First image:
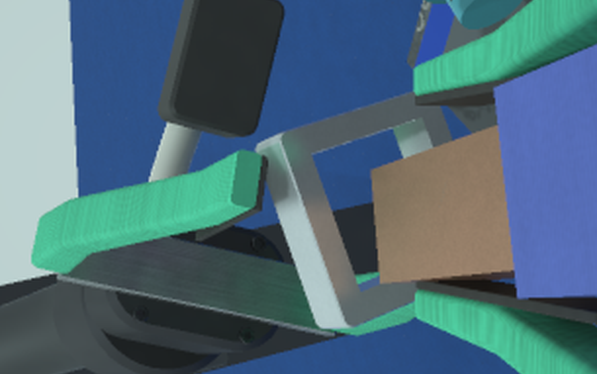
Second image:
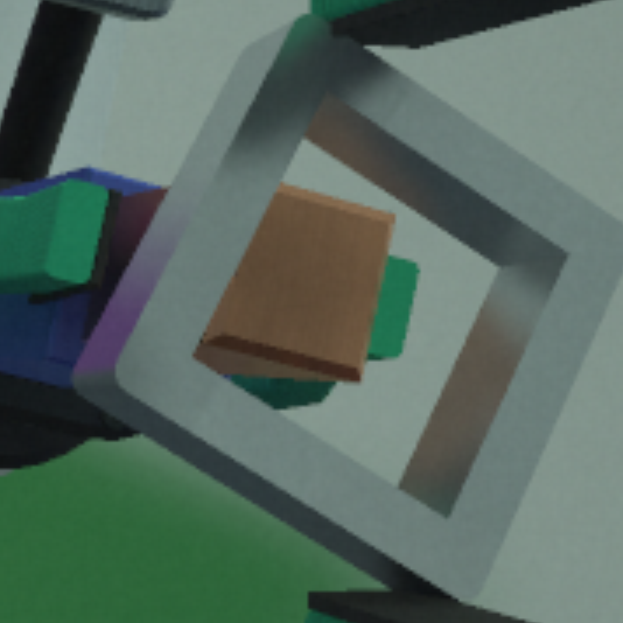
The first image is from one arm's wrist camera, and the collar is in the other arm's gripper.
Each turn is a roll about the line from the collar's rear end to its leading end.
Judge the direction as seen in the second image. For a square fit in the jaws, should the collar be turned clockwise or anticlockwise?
anticlockwise
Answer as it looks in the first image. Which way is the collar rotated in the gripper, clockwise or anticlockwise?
anticlockwise
